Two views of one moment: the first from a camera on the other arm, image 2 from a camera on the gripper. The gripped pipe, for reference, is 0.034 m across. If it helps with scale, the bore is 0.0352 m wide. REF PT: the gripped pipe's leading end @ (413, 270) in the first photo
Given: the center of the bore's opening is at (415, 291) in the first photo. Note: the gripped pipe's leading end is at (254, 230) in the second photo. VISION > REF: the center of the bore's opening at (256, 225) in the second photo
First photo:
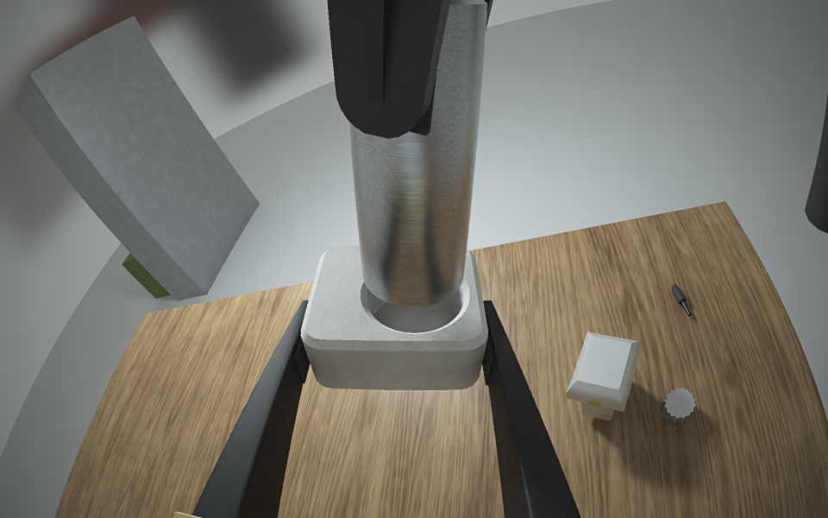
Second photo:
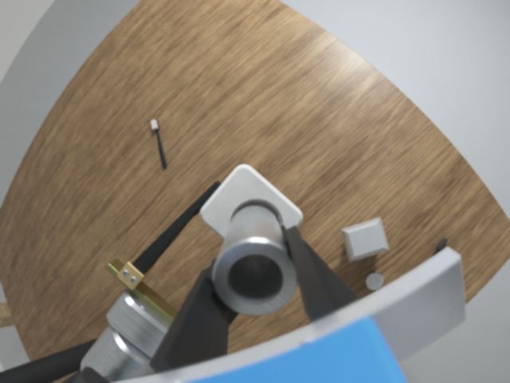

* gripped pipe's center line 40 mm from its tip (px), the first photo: (413, 161)
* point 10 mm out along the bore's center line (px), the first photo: (414, 270)
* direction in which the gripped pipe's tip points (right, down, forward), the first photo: [-0.01, 0.76, 0.64]
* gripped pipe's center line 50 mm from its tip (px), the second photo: (254, 252)
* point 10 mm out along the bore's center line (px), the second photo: (256, 228)
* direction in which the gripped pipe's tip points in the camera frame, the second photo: [-0.01, -0.09, 1.00]
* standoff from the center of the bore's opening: 11 mm
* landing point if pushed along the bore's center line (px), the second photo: (254, 226)
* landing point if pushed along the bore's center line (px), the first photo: (413, 294)
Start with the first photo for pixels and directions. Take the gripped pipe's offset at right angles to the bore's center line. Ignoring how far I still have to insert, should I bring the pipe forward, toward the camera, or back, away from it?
I should bring it back.
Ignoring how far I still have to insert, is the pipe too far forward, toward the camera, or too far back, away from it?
It's too far forward.
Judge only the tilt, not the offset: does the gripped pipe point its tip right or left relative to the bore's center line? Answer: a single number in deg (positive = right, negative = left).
-0.4
